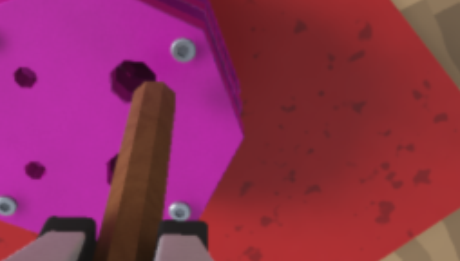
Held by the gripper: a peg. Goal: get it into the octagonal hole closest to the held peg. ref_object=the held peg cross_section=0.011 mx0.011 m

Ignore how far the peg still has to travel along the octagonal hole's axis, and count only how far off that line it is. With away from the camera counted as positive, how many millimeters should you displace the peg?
2.5 mm
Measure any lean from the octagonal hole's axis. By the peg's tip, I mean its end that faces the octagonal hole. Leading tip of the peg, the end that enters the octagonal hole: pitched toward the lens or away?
Toward the lens
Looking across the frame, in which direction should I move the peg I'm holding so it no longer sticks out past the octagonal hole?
To the left.
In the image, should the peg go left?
Yes
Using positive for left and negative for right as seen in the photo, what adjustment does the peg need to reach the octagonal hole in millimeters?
+6.7 mm
